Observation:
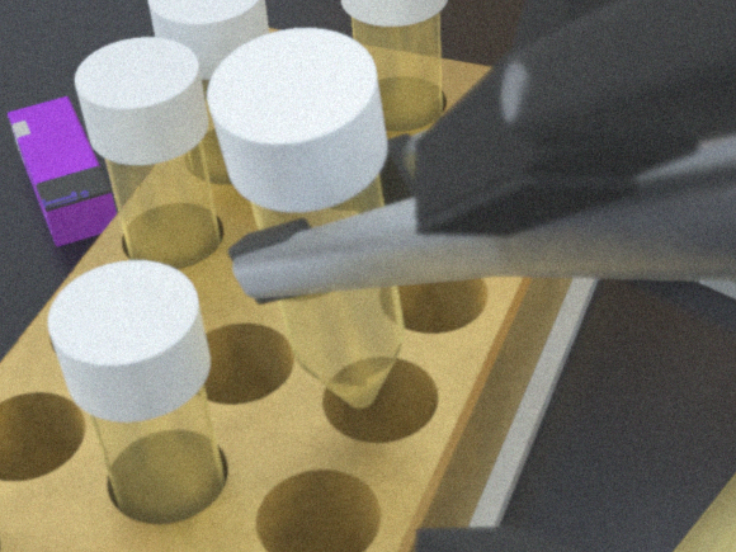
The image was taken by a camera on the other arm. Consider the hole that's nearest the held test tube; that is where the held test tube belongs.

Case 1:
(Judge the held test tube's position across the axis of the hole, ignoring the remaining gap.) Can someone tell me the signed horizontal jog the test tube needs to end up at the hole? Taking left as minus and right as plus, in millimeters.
+3.7 mm
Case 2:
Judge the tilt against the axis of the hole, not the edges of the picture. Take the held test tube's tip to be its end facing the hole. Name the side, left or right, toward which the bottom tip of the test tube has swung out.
right
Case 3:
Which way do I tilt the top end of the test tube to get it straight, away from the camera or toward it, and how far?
Away from the camera, 6 degrees
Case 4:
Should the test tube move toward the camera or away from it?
away
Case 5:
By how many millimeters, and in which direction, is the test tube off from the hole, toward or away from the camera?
4.8 mm toward the camera
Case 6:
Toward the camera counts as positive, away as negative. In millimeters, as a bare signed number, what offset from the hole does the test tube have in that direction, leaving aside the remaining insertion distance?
4.8
